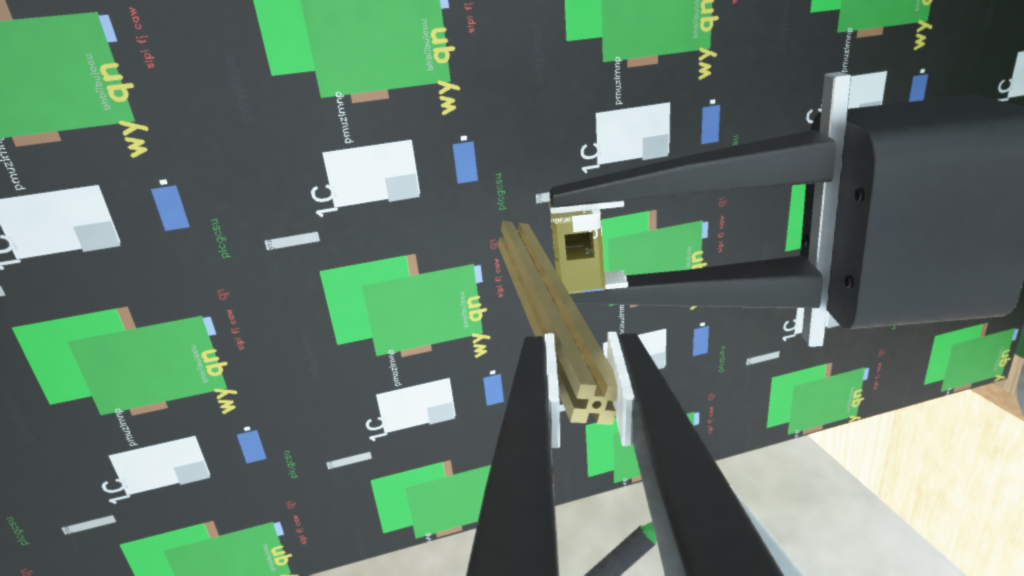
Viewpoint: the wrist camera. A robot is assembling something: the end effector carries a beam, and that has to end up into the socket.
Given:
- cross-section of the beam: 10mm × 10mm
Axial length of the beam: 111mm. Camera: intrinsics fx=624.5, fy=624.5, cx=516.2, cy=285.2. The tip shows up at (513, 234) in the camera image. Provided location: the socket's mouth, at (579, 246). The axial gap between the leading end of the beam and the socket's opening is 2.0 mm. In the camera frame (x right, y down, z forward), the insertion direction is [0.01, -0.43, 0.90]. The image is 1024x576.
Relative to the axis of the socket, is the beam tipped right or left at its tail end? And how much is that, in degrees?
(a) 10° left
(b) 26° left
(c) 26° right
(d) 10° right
d

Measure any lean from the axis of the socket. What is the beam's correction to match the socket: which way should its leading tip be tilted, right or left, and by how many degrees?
Right, 10 degrees

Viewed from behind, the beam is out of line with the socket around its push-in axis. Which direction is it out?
Clockwise

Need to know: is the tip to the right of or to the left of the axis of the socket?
Left

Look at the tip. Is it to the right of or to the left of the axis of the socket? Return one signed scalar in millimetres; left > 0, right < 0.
25

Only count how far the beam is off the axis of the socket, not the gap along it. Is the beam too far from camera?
No

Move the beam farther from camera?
Yes

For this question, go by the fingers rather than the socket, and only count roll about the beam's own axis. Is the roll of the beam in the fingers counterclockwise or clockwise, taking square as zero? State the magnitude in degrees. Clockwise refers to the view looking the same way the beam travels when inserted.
14° clockwise

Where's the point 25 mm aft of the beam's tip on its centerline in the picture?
(525, 259)

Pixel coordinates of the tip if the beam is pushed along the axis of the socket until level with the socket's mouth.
(513, 232)

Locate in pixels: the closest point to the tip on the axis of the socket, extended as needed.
(580, 248)

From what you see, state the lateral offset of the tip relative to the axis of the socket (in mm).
26
